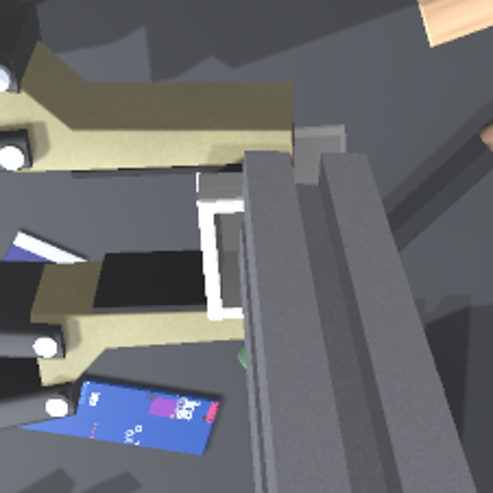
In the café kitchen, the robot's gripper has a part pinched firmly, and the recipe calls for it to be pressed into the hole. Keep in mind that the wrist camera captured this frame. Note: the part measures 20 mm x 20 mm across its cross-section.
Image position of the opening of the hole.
(274, 259)

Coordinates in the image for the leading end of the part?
(301, 208)

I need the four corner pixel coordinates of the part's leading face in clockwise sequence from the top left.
(244, 150), (365, 153), (355, 264), (238, 261)

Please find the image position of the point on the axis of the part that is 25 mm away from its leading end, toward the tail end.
(312, 270)

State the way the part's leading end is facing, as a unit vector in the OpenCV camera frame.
[0.00, -0.47, 0.89]

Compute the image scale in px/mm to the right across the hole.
5.6

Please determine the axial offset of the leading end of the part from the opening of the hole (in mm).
8

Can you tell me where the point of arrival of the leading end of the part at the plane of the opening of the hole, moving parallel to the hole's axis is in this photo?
(299, 183)

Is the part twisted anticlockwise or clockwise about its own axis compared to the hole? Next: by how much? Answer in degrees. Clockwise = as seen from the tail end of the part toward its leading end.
6.5 deg clockwise

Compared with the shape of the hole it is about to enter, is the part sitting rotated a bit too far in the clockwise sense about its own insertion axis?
Yes

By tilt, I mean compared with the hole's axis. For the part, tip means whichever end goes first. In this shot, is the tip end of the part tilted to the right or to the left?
It's tilted to the left.

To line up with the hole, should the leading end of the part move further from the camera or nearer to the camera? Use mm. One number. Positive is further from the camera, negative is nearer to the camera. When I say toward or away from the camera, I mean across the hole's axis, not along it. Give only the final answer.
15

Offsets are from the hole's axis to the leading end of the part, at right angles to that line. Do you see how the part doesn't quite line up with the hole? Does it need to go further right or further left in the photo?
It needs to go further left.

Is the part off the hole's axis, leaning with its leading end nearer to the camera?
No

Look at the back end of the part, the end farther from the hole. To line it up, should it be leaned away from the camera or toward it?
Away

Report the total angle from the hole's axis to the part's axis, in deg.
8.3
